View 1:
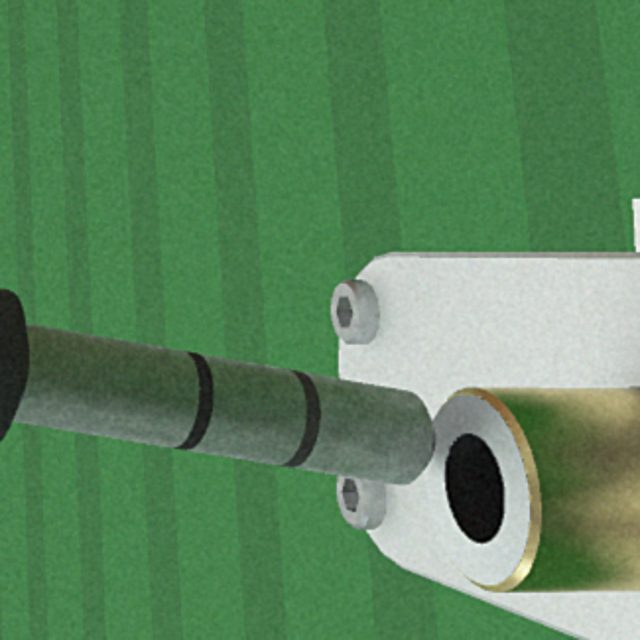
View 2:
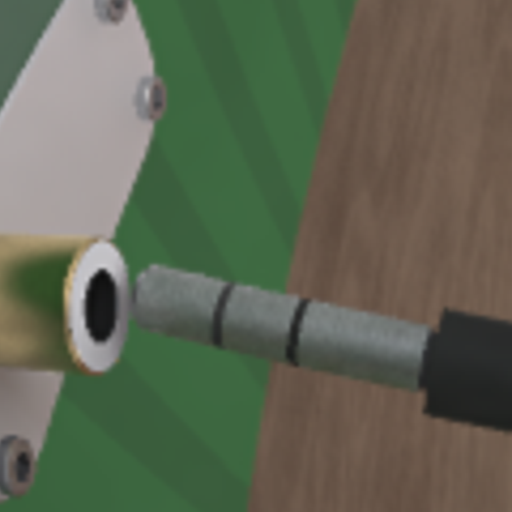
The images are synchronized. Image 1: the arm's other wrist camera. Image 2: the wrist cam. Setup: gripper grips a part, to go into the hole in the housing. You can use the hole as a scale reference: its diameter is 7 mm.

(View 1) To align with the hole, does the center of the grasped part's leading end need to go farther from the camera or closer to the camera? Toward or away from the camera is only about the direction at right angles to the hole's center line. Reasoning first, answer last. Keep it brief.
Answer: View 1: tip at [415, 439], hole at [474, 487]
View 2: tip at [139, 295], hole at [101, 306]
Let g be the gap along the axis, d the offset away from view 1's camera, and s the offset downward in view 1
s ≈ -3.1 mm
In view 1 it looks 3.3 mm out along the axis: 0.86 g + 0.5 d + 0.01 s = 3.3
In view 2 it looks -1.3 mm across the axis (down is positive): -0.91 d - 0.42 s = -1.3
Solving: g = 2.2 mm, d = 2.9 mm
Answer: Closer

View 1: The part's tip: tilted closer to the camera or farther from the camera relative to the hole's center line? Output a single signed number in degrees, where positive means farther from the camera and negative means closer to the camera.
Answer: 6

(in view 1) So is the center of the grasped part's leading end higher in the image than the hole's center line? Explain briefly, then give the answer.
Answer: Tip at [415, 439], hole at [474, 487]
Gap along the axis ≈ 2.1 mm
Pushed straight in, it lands at [445, 439]
Its miss has a component of 48.4 px up in the image
Scale that way ≈ 15.59 px/mm
Offset = 48.4 / 15.59 = 3.1 mm
Answer: Yes

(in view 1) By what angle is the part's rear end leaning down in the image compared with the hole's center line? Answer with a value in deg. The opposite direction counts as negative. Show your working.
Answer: Tip at [415, 439]
20 mm back along its center line: [140, 392]
If it were straight, that would be at [127, 438]
The difference has a component of 45.3 px up in the image
At about 15.51 px/mm, that's 45.3 / 15.51 = 2.9 mm
Its rear end leans asin(2.9 / 20) = 8° that way, so its tip points down in the image
Answer: -8
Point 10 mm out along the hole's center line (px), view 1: [327, 487]
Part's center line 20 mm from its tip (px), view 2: [331, 339]
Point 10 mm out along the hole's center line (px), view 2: [194, 312]
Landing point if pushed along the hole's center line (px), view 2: [121, 294]

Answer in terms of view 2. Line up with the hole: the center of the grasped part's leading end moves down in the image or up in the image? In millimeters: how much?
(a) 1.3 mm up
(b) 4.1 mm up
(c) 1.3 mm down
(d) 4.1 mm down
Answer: c

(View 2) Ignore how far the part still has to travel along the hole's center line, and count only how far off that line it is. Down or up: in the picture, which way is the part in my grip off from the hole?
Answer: up
